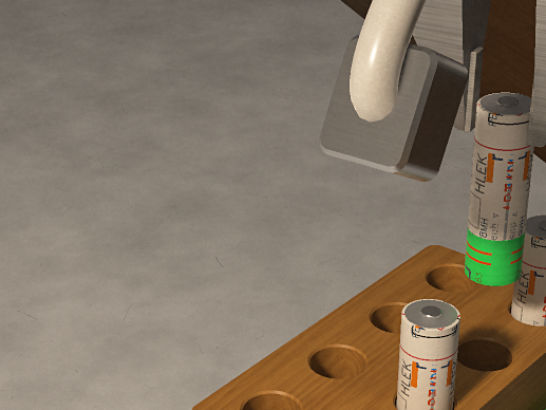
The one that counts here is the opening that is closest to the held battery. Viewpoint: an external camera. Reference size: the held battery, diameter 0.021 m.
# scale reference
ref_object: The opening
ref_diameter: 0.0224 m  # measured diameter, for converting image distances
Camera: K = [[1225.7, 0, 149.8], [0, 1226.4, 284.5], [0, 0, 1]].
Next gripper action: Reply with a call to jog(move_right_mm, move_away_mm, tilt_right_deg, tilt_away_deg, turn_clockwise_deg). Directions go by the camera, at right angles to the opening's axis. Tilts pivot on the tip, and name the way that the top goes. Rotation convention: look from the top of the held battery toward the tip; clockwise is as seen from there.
jog(-0.2, 0.3, 1, 0, 0)
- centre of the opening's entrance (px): [483, 353]
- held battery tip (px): [492, 272]
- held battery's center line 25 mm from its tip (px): [497, 215]
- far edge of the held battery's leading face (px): [493, 259]
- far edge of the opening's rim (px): [485, 338]
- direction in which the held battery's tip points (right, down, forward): [0.07, 0.85, 0.52]
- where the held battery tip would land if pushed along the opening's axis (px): [484, 354]
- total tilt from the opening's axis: 0.6 degrees
